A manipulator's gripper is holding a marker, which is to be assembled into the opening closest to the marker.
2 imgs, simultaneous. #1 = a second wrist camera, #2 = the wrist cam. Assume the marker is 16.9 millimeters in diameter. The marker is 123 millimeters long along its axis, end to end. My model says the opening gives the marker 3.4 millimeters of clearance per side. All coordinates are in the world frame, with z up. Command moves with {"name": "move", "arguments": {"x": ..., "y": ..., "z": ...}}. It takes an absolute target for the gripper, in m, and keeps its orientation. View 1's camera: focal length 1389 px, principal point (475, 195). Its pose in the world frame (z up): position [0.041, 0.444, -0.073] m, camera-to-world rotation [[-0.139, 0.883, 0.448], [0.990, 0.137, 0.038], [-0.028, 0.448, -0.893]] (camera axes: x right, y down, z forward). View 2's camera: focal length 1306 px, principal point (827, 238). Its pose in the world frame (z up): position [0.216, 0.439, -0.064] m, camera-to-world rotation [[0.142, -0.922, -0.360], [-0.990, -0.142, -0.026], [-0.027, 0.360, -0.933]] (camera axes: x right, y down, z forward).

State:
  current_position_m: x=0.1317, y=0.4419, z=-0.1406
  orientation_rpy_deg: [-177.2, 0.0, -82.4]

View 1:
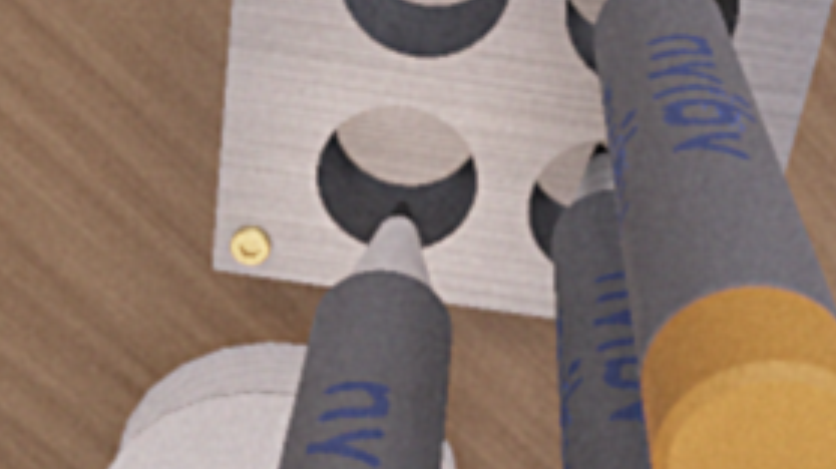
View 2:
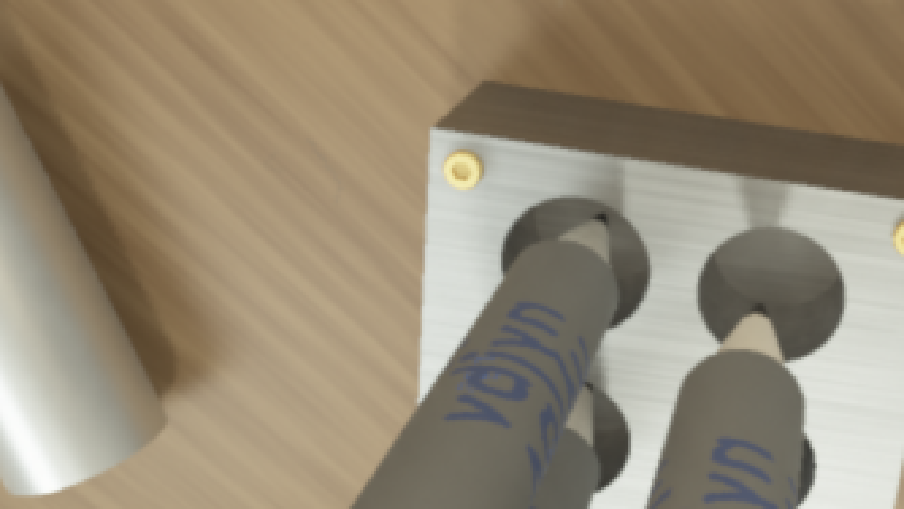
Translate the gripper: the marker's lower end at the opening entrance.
{"name": "move", "arguments": {"x": 0.1310, "y": 0.4405, "z": -0.1470}}
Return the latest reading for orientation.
[-177.2, 0.0, -82.4]
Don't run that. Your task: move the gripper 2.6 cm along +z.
{"name": "move", "arguments": {"x": 0.1317, "y": 0.4419, "z": -0.1146}}
